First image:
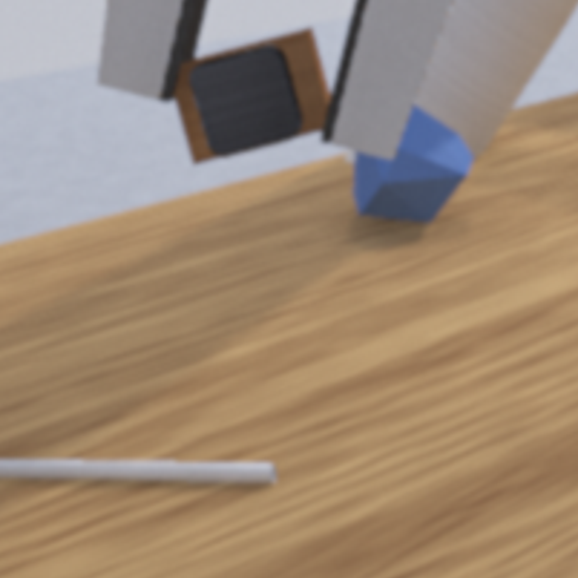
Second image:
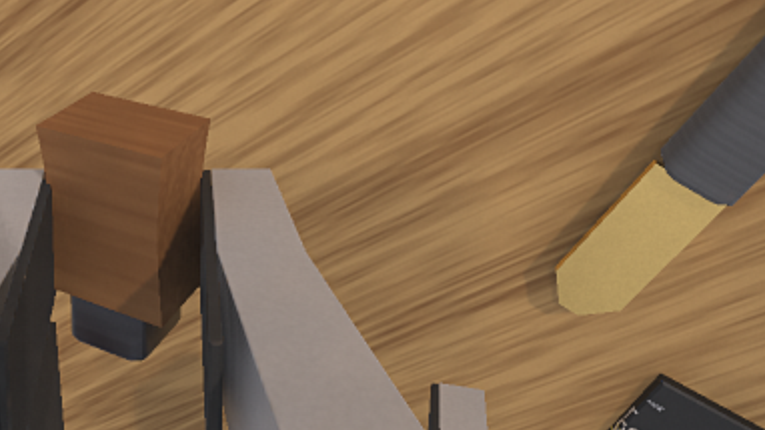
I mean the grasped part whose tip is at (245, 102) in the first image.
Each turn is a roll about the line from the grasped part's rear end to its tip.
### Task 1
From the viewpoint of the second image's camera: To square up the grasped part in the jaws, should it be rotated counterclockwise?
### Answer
Yes
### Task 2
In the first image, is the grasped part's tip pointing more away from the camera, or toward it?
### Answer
Toward
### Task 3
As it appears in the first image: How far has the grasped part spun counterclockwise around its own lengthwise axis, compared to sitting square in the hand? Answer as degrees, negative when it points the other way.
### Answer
29
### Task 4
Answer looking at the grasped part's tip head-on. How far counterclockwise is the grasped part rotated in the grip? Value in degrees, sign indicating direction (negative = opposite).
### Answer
29
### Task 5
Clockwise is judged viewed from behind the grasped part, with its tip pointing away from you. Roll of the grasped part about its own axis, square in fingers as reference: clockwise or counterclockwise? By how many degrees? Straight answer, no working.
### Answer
Clockwise, 29°
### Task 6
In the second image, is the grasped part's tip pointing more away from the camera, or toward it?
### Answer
Away
